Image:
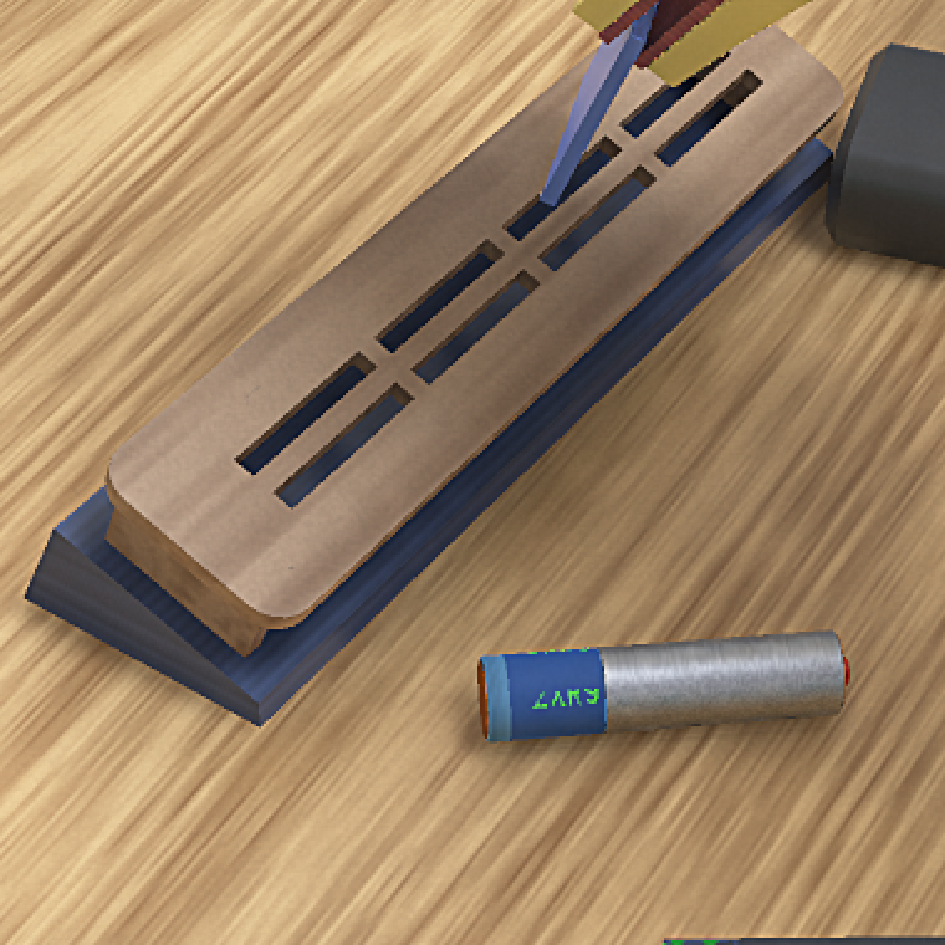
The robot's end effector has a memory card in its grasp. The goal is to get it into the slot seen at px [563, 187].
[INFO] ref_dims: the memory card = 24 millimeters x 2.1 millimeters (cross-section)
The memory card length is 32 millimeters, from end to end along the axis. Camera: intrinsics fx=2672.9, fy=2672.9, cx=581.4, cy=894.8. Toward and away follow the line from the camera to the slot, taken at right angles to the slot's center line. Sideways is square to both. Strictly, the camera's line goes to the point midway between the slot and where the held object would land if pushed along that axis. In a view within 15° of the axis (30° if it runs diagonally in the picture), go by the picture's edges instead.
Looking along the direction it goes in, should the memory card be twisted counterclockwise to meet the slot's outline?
No.
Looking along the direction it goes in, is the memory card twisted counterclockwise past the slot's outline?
Yes.
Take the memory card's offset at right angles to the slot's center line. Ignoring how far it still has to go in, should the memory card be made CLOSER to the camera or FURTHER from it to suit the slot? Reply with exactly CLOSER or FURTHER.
CLOSER
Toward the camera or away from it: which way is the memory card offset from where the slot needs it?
Away
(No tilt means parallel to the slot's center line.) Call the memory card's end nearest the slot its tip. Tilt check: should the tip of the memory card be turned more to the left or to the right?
right
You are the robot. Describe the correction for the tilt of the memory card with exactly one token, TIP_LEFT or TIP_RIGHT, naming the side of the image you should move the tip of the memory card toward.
TIP_RIGHT
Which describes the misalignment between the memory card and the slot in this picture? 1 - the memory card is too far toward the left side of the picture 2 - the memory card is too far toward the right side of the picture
1
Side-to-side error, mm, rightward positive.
-2.1 mm
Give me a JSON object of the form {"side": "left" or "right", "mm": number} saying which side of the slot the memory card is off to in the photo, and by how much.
{"side": "left", "mm": 2.1}
